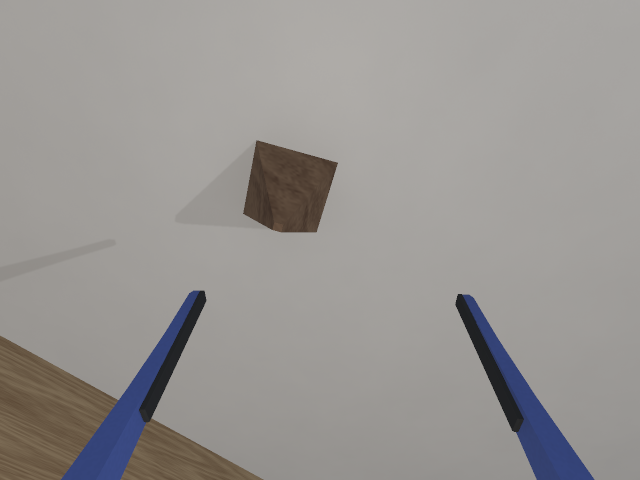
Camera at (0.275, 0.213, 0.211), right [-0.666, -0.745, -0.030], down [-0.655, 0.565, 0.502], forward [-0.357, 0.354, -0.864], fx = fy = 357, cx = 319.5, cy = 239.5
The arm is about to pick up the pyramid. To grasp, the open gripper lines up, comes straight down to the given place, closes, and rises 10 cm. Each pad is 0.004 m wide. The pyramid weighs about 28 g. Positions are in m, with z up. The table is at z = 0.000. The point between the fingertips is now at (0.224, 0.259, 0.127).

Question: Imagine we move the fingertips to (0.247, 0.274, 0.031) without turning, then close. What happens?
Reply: The fingers miss it, and close on air.

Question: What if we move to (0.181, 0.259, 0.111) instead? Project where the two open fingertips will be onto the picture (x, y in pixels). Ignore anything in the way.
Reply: (305, 335) and (503, 338)

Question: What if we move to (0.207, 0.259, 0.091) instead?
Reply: (265, 265) and (452, 267)
